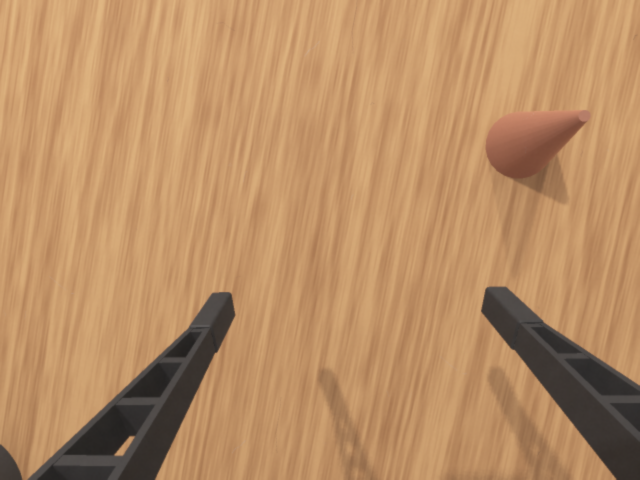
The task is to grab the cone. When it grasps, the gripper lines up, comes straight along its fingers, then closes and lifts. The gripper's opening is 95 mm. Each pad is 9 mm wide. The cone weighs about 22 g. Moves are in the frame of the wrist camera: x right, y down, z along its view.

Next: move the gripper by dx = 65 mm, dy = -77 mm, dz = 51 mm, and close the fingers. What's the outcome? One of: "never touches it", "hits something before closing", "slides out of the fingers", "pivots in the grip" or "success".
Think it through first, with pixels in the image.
Open fingertips: (374, 148) and (546, 141)
Their height above the table: 23 mm
Way in: a finger hits the cone at (575, 130).
Answer: hits something before closing

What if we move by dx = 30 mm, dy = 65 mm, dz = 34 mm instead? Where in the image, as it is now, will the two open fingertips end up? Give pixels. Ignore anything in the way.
(313, 418) and (505, 417)

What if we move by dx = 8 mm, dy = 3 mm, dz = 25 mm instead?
(266, 298) and (469, 294)

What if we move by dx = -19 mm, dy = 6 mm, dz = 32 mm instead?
(215, 302) and (405, 298)

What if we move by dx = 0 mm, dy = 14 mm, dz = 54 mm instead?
(261, 307) and (428, 304)
